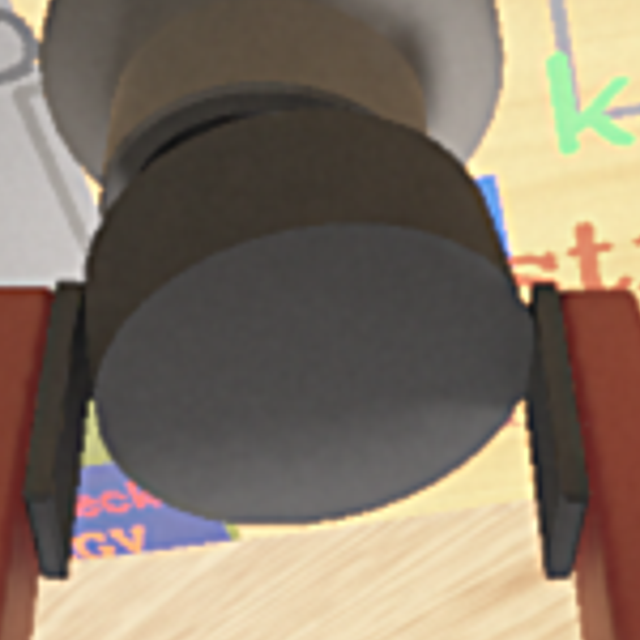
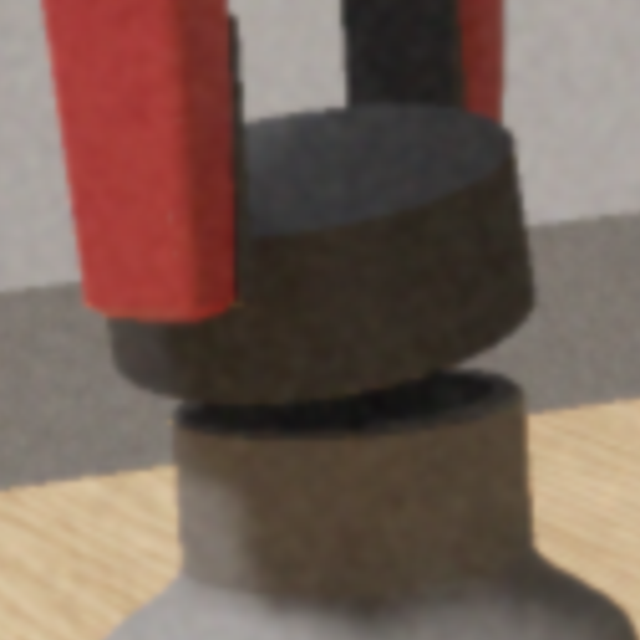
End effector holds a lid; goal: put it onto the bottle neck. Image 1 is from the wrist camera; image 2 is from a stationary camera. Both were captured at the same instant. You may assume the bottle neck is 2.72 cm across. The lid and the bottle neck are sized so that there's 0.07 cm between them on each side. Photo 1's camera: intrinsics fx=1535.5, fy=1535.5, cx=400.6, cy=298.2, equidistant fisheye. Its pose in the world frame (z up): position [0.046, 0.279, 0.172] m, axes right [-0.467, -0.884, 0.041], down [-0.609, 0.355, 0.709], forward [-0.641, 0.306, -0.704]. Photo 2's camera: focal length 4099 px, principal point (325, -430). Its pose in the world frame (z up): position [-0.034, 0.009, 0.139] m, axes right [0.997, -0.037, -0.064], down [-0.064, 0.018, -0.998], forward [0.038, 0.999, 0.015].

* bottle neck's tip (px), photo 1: (265, 220)
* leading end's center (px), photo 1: (290, 272)
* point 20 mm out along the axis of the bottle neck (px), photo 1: (259, 408)
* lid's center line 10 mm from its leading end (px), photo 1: (312, 365)
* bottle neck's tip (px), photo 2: (347, 396)
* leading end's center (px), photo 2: (324, 328)
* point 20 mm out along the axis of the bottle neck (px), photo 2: (330, 133)
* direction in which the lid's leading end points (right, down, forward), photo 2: [0.14, 0.98, 0.13]
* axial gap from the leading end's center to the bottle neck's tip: 5.5 mm
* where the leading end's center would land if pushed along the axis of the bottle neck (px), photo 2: (329, 401)
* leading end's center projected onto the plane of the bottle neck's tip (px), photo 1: (291, 224)
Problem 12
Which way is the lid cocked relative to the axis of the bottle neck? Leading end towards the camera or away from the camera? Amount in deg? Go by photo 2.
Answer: 9 deg away
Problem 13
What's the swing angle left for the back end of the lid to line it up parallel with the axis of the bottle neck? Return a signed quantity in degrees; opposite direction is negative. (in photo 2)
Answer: -5
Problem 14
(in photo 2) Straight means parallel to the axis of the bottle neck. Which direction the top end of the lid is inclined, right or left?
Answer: It is inclined to the left.
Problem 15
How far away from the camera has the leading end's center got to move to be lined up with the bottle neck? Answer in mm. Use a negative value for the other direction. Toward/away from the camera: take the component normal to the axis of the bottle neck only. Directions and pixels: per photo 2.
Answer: 1.6
